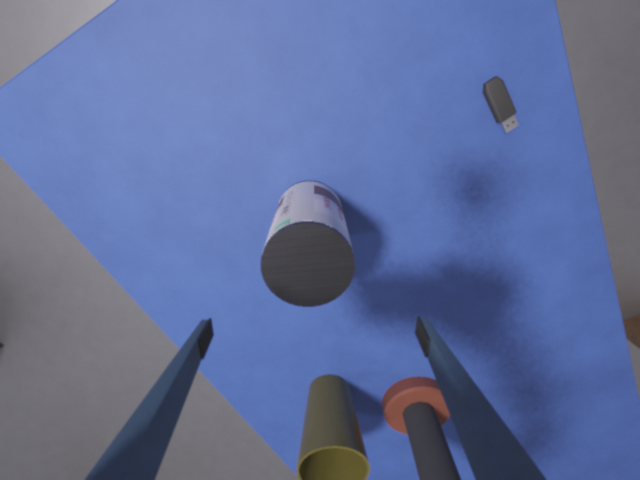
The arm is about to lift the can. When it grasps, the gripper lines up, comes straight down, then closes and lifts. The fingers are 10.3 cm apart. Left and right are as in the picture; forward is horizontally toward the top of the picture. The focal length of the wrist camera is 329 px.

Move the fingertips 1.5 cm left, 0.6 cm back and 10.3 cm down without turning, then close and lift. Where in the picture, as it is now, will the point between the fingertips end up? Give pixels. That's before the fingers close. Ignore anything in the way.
(295, 249)

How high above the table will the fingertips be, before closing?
8.6 cm

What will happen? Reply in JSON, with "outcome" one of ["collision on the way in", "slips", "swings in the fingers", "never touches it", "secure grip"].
{"outcome": "secure grip"}
